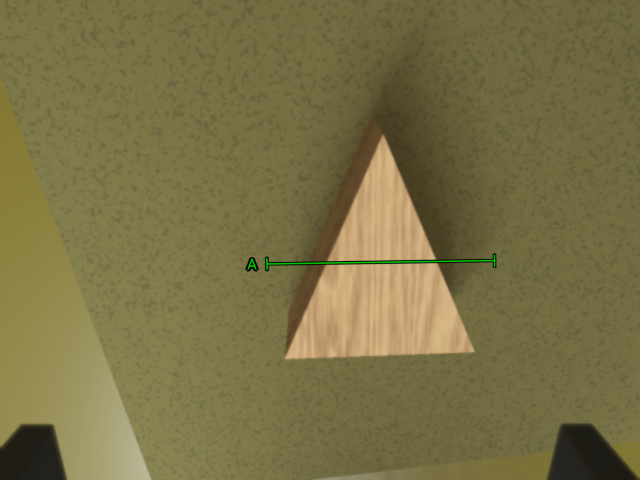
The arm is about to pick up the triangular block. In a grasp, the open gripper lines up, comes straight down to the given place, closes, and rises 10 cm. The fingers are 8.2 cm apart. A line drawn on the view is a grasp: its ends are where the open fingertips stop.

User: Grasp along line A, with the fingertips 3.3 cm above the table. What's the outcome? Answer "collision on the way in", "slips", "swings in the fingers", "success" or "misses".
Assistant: success
